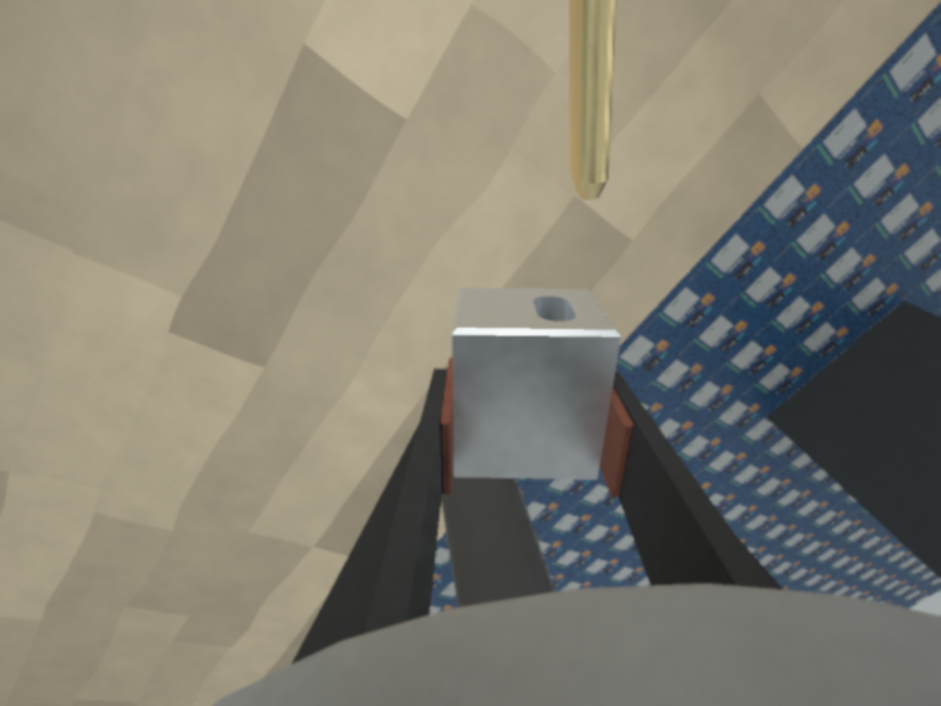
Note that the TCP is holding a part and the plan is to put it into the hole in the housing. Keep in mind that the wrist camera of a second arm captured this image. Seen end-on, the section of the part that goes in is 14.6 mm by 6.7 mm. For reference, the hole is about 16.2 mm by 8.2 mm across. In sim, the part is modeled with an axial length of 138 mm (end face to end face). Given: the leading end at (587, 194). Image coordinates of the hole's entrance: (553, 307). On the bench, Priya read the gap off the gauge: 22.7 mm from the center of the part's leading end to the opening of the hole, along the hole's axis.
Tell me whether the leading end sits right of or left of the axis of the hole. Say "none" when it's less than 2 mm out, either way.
right
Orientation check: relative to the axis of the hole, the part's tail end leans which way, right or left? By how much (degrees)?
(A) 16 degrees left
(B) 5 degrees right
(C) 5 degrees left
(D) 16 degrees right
C
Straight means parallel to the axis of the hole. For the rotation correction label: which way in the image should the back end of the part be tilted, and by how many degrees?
Right, 5°
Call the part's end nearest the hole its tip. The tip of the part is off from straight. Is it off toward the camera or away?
away
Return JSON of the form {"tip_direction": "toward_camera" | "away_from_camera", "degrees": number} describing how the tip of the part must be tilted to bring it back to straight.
{"tip_direction": "toward_camera", "degrees": 9}
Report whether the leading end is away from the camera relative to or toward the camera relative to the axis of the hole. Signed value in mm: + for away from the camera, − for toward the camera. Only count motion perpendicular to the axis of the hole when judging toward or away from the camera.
+11.4
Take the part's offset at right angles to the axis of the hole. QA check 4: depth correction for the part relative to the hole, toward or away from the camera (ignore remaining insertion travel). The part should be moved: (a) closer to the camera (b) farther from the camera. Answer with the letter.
a
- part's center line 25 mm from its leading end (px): (590, 58)
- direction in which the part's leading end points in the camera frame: [0.12, 0.82, 0.56]
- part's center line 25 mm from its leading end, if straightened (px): (603, 58)
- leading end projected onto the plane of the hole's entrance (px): (576, 293)
